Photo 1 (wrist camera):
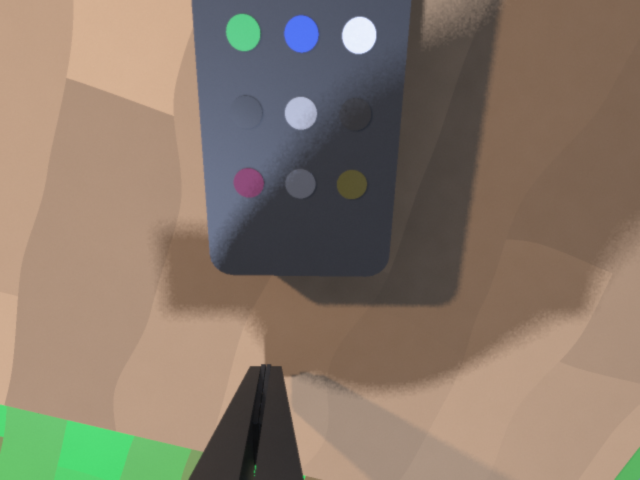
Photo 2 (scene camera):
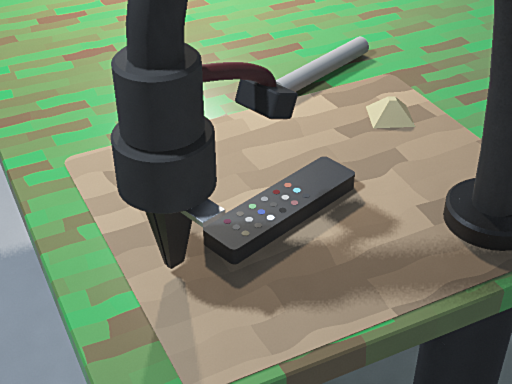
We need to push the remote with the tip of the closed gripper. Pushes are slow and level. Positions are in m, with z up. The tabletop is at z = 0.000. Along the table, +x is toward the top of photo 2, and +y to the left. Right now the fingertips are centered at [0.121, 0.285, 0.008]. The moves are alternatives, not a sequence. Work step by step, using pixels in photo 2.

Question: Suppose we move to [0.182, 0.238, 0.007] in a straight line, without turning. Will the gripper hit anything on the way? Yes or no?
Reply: Path of the gripper's tip: [174, 263] to [230, 220]
Height above the table: 0.008 m to 0.007 m
After 0.034 m, a finger hits the remote at [209, 233].
Answer: Yes

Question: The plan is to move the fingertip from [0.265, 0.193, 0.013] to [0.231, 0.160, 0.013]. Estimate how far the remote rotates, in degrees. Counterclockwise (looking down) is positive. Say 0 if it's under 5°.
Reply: Center of mass: [282, 206]
Path: [275, 164] to [310, 184]
Looking along the push, its line passes 0.041 m left of the center of mass.
Pushing on the left turns it clockwise.
Answer: -15

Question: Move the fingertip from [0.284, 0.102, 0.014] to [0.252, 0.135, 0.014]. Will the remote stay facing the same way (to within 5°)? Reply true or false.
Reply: Center of mass: [282, 206]
Path: [362, 153] to [333, 171]
Looking along the push, its line passes 0.001 m left of the center of mass.
That leaves almost no lever to turn it.
Answer: true

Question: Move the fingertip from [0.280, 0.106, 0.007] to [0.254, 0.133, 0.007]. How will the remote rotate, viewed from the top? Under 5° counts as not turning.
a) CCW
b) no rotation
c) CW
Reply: Center of mass: [282, 206]
Path: [359, 160] to [335, 175]
The line of the push goes through the center of mass.
That leaves almost no lever to turn it.
Answer: b
